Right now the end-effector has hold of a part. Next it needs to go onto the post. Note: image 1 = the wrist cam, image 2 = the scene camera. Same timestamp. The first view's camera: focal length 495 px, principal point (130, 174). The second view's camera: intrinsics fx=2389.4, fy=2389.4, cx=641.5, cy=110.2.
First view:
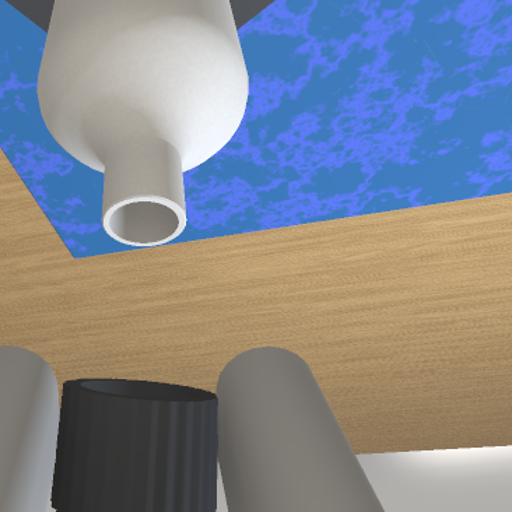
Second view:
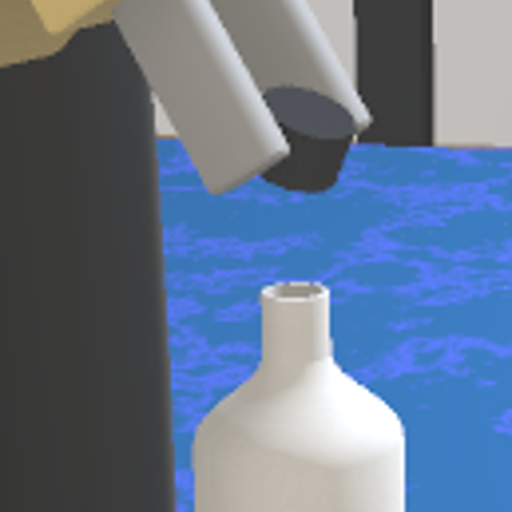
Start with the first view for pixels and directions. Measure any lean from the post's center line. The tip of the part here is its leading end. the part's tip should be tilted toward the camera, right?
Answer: no
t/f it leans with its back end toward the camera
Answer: false
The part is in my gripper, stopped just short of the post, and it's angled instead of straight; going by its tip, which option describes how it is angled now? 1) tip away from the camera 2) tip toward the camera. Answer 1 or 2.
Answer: 2
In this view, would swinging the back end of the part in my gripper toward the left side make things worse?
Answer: Yes
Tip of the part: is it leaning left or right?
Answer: Right.
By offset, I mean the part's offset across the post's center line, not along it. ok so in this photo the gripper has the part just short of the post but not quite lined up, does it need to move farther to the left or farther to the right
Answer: farther to the right
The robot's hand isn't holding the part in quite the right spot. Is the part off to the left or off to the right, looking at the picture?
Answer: It's off to the left.
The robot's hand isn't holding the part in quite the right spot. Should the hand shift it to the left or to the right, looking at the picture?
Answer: It should shift it to the right.
